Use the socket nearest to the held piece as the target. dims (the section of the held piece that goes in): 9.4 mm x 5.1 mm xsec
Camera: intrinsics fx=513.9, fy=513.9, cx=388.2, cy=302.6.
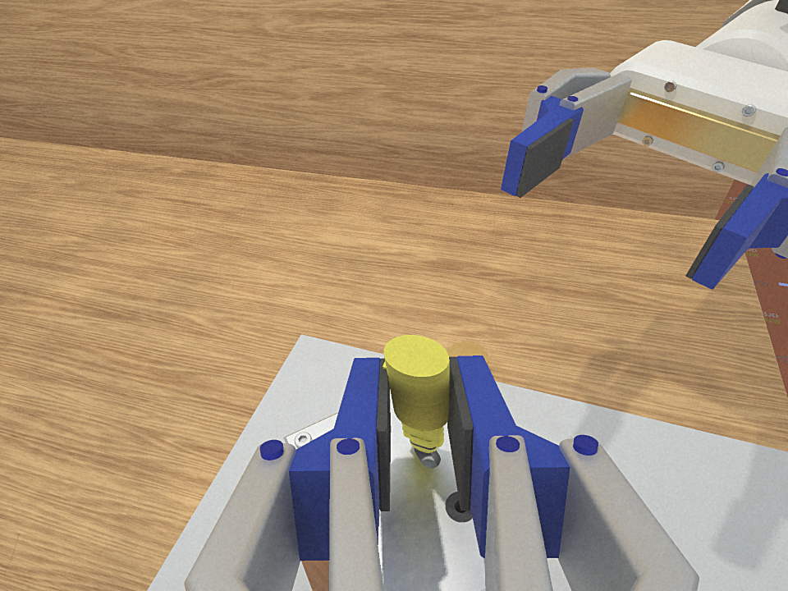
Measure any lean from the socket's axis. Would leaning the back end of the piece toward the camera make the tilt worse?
Yes

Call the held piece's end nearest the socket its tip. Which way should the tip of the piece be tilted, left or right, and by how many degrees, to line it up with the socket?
Left, 2 degrees

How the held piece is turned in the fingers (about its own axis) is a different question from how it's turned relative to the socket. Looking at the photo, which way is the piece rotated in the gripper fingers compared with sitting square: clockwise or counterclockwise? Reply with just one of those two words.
clockwise

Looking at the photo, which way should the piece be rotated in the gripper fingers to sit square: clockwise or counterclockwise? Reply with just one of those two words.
counterclockwise

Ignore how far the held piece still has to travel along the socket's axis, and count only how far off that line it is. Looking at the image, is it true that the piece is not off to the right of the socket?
Yes

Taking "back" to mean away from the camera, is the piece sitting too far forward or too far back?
too far back

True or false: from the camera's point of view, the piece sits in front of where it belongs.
False

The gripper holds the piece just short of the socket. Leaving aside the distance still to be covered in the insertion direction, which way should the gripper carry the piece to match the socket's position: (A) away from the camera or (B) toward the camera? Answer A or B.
B

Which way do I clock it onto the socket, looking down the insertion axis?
Clockwise

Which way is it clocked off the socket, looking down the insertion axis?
Counterclockwise

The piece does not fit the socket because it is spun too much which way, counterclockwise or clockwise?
counterclockwise
